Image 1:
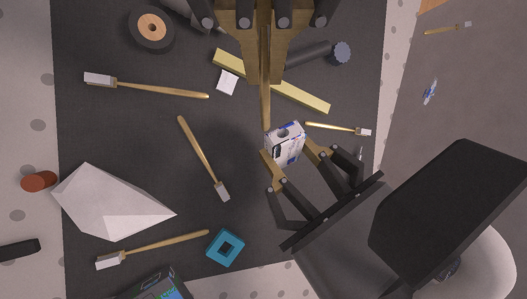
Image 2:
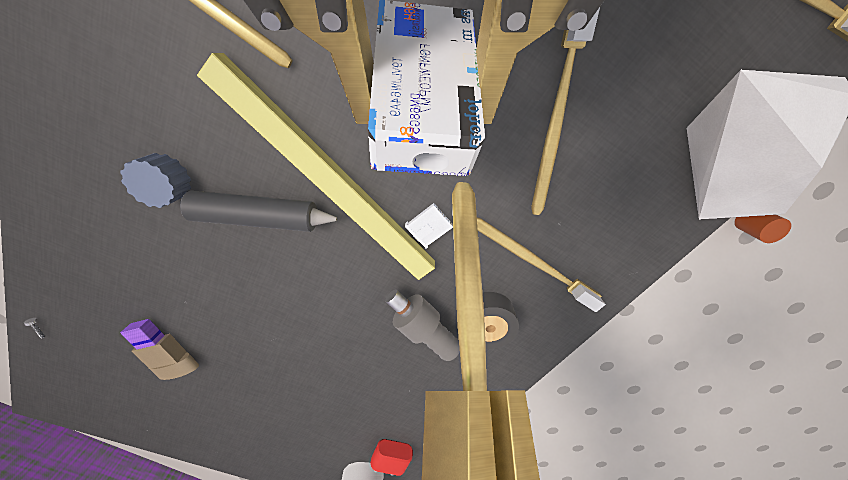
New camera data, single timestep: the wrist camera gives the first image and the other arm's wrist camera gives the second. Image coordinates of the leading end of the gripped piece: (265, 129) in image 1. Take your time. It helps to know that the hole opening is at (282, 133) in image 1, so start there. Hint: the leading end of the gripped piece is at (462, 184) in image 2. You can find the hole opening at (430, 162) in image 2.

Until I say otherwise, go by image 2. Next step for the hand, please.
Twist the gripped piece 8 deg counterclockwise, as seen from its back end. Shift the gripped piece 10 mm left and 12 mm towards the camera. Then slide it straight in.

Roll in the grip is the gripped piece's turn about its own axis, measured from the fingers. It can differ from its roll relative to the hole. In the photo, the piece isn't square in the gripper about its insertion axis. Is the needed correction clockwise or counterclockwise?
Clockwise

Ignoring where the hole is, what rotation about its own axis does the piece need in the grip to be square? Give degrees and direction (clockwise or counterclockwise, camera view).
20° clockwise
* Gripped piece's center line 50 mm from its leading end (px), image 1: (264, 90)
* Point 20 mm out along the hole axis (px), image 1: (284, 120)
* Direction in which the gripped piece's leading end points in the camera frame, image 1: [0.02, 0.44, 0.90]
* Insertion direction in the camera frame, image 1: [0.02, 0.44, 0.90]
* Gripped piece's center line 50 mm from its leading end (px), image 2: (471, 334)
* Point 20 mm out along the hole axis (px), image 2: (431, 218)
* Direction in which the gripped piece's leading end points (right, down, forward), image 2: [0.00, -0.92, 0.40]
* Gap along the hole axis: 1 mm
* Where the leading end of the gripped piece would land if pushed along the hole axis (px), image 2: (462, 182)
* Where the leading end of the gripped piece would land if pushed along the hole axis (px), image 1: (265, 130)
